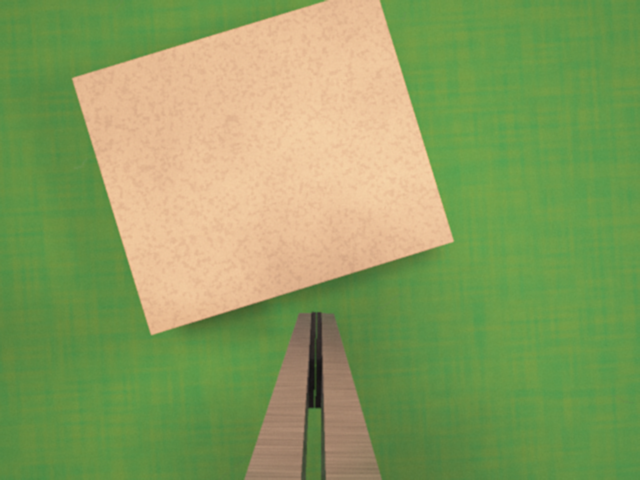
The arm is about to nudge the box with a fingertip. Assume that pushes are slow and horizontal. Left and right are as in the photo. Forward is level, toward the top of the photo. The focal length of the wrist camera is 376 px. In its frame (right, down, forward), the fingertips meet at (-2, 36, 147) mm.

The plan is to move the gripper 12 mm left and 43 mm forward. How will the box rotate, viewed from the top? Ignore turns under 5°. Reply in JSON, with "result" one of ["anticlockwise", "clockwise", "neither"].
{"result": "neither"}

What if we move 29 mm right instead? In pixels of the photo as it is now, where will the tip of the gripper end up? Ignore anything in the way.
(390, 332)

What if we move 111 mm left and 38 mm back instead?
(30, 431)

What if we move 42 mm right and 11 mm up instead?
(430, 339)

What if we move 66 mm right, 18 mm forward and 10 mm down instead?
(473, 283)

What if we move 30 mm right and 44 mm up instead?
(422, 370)
